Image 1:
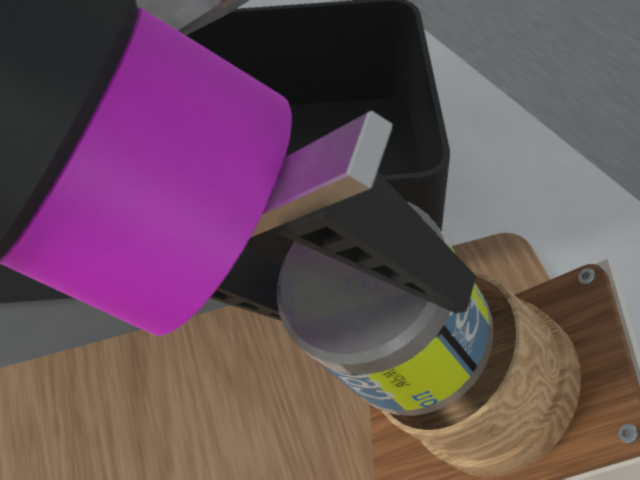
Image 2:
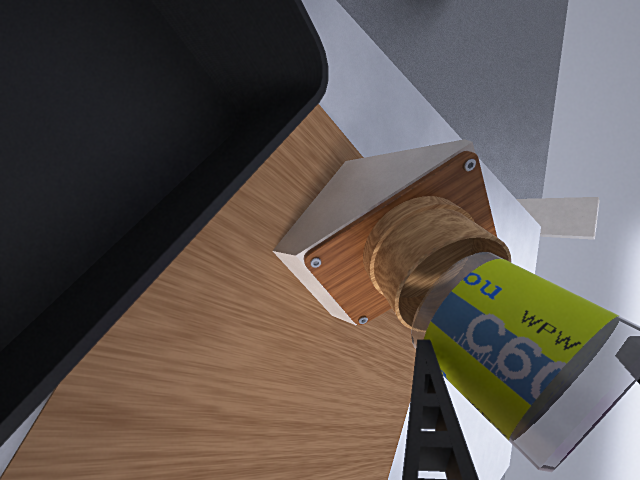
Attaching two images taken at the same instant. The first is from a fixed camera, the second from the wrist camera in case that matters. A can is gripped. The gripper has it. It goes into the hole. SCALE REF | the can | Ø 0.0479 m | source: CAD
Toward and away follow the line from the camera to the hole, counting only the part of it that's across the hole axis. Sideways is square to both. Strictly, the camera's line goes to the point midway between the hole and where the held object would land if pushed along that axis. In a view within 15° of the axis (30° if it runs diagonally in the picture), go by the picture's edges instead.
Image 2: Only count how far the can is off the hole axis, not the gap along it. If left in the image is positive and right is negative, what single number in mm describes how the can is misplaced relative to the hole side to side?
+4 mm
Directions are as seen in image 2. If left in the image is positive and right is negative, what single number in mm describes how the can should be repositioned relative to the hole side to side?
-4 mm
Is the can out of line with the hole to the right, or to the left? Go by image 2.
left
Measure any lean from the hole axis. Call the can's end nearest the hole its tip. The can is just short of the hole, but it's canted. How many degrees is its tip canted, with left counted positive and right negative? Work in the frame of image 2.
+13°
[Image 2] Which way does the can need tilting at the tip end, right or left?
Right
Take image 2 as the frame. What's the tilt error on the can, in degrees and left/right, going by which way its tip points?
13° left
